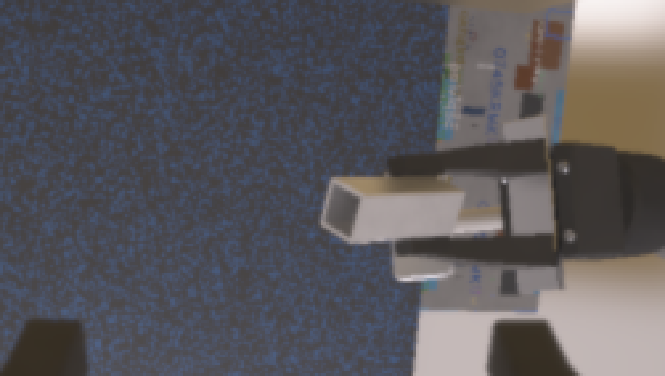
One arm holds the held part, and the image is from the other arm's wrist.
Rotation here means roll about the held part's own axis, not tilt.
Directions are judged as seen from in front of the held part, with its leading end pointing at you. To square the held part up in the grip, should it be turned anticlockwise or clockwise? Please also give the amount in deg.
Anticlockwise, 29.0°
